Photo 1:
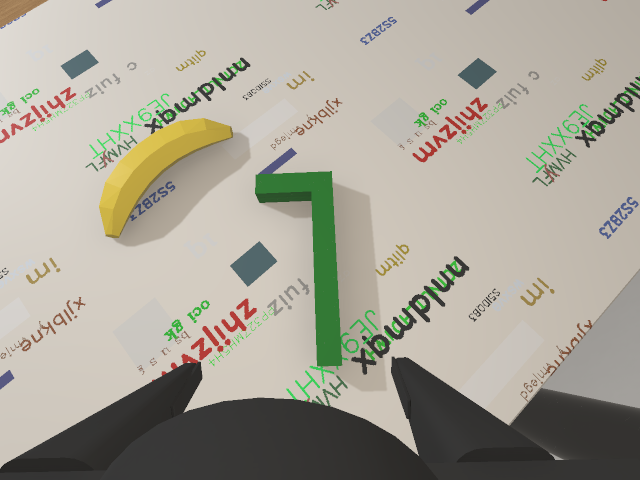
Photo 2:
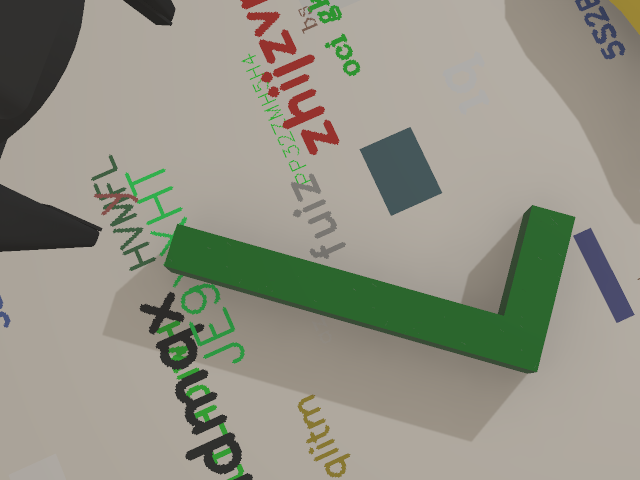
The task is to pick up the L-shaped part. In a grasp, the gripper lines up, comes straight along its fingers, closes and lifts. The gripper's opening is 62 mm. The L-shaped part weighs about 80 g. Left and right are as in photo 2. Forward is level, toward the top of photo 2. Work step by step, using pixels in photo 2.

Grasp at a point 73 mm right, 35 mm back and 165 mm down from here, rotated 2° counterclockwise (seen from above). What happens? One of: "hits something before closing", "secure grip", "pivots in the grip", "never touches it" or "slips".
Open fingertips: [347, 373] and [382, 238]
Their height above the table: 13 mm
Way in: clear.
The fingers overlap it by 10 mm from their tips.
Width at the pads: 19 mm
Once gripped, the pads press on it head-on.
Weight: about 80 g
Center of mass: [396, 292]
The pads can hold that.
Answer: secure grip
